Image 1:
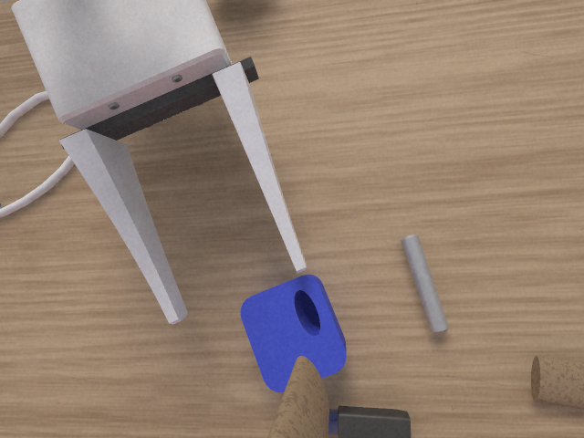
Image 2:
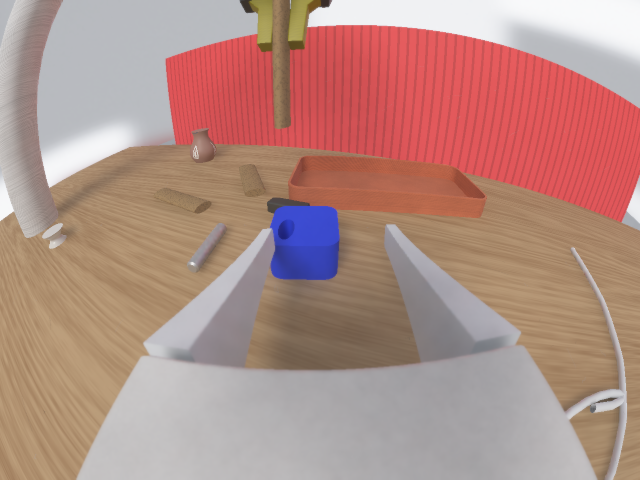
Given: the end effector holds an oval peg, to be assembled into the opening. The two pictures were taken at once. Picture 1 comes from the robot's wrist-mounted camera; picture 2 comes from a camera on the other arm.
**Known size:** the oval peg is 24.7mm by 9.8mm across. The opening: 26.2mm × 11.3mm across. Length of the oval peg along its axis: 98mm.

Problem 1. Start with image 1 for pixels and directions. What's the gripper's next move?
Tilt the oval peg's back end 2 deg up in the image, pivoting on its tip. Roll it 2 deg counterclockwise, as seen from its back end. Shift the oval peg 8.1 mm left and 17.0 mm up in the image. Then slide it straight in.
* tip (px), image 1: (311, 389)
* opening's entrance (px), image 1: (307, 312)
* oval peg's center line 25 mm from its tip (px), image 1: (305, 424)
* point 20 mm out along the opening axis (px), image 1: (303, 318)
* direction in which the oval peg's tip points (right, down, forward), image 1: [0.13, 0.08, 0.99]
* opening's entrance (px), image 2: (286, 228)
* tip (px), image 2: (282, 126)
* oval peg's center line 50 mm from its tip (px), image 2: (281, 51)
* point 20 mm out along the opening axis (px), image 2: (284, 202)
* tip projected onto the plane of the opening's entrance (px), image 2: (287, 215)
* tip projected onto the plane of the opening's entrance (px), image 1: (322, 345)
